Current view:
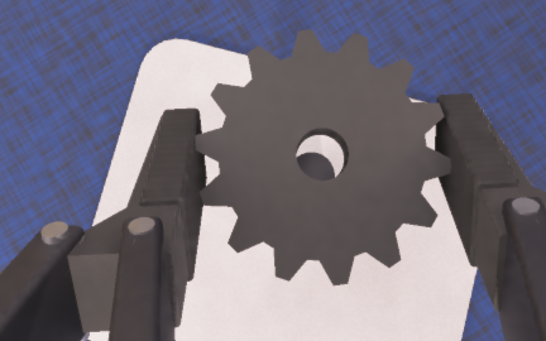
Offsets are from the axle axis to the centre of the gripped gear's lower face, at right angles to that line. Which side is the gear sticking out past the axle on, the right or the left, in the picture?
right

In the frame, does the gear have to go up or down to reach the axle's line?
It has to go down in the frame.
